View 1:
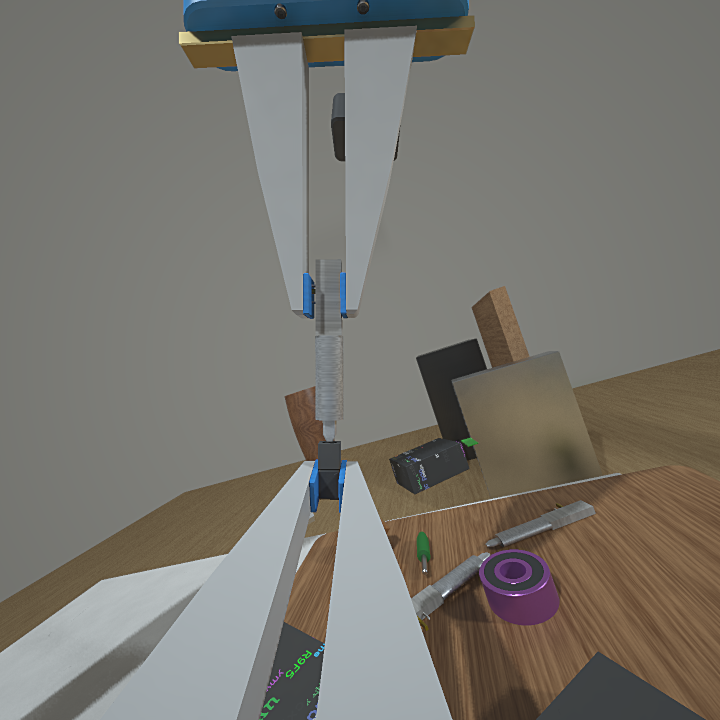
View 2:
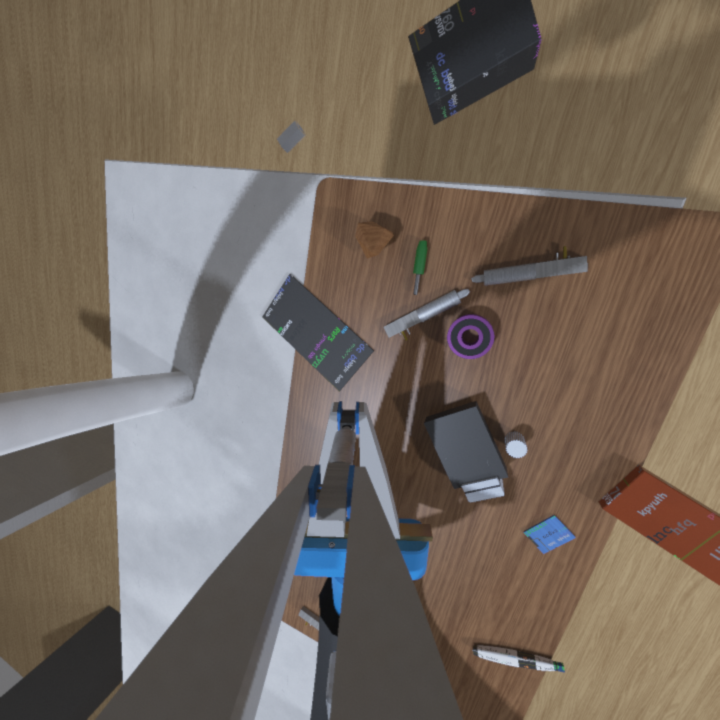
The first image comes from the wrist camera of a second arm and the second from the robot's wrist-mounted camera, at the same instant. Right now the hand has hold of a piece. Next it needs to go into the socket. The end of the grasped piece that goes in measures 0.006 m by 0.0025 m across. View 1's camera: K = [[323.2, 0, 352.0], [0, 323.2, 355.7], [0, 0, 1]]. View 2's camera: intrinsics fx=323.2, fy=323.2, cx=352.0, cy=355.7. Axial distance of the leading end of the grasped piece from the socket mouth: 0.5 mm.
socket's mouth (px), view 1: [329, 442]
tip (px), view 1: [329, 441]
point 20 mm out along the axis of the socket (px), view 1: [329, 396]
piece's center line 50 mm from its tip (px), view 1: [329, 327]
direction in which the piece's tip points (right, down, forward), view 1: [0.01, 1.00, -0.02]
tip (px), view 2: [346, 427]
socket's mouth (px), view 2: [346, 427]
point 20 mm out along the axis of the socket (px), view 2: [344, 442]
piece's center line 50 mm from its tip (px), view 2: [338, 472]
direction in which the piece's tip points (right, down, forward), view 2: [0.06, -0.20, 0.98]
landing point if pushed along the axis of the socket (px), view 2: [346, 427]
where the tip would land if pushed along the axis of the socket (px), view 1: [329, 442]
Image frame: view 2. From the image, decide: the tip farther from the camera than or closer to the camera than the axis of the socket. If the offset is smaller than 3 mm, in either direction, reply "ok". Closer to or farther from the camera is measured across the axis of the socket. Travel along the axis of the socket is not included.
ok
